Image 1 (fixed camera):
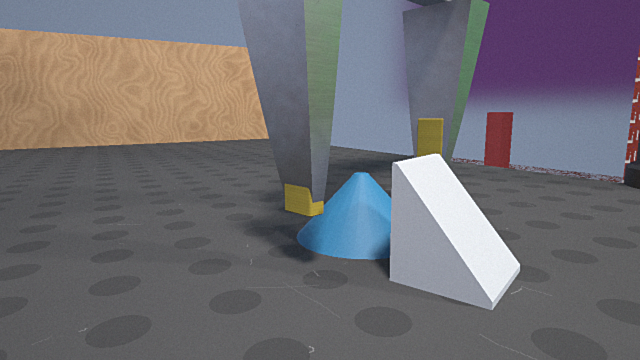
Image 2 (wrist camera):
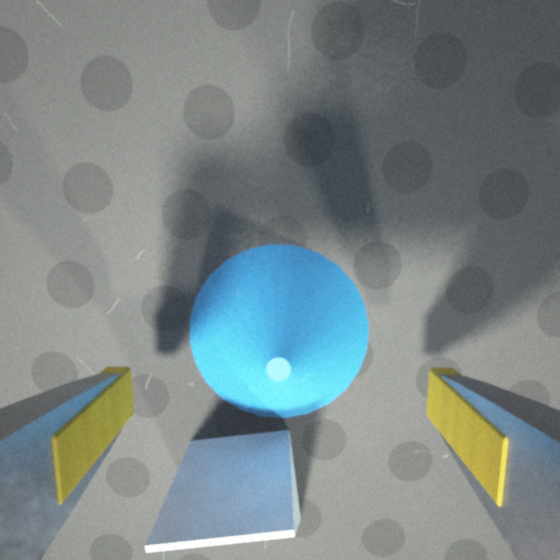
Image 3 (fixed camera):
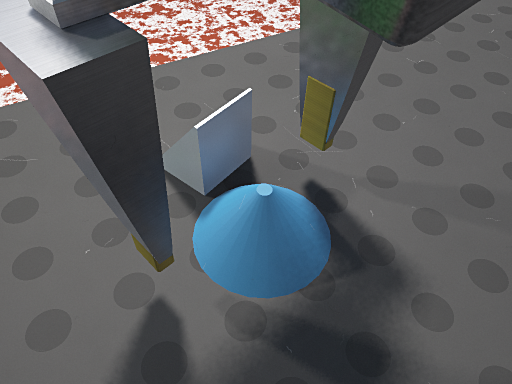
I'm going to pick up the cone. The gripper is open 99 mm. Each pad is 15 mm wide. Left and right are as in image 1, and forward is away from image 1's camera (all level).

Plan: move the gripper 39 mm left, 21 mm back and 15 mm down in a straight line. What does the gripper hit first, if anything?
The cone
